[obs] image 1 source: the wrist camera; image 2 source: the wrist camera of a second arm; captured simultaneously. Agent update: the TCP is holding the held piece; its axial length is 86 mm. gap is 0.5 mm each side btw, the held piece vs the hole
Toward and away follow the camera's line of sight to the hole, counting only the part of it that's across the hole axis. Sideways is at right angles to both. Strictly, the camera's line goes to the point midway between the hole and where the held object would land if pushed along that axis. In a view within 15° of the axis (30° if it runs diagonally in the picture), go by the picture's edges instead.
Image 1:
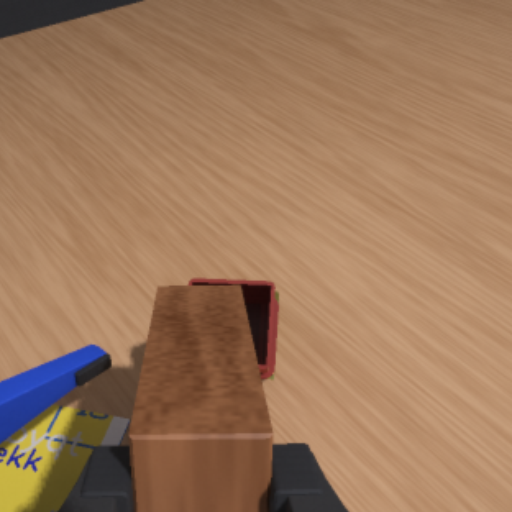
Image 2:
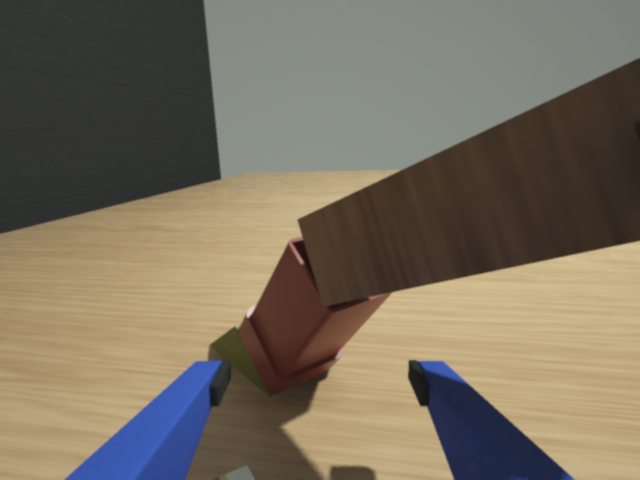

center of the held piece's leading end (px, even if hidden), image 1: (199, 323)
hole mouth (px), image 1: (229, 323)
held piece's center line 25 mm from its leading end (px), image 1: (199, 356)
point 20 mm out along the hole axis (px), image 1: (224, 315)
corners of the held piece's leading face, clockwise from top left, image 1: (160, 287), (238, 286), (236, 358), (163, 359)
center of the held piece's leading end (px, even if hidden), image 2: (339, 254)
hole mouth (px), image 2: (342, 265)
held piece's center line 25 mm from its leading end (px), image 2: (409, 231)
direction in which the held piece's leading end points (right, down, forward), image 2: [-0.64, 0.24, 0.73]
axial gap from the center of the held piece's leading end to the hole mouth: 11 mm
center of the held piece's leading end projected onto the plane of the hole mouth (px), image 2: (325, 275)
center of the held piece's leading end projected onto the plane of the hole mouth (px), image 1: (203, 327)
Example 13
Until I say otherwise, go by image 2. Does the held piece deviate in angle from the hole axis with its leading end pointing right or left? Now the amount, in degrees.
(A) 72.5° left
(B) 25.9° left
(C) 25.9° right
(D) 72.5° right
B
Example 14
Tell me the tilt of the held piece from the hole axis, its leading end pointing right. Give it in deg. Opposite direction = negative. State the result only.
-25.9
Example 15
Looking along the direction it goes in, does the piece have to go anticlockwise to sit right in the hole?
No
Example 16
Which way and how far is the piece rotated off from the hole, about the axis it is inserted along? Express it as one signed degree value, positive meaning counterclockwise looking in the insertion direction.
+2.8°
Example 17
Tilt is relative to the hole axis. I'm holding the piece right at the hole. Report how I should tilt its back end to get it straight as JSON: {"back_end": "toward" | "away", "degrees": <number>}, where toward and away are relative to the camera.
{"back_end": "away", "degrees": 7.3}
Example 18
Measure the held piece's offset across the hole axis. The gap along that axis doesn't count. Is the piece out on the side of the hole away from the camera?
No
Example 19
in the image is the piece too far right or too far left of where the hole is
too far left
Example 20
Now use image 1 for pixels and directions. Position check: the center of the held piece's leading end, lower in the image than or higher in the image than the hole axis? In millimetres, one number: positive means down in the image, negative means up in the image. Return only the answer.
1
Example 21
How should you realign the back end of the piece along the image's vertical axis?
Tilt it up
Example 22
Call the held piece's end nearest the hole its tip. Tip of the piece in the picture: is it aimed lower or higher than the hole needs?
higher
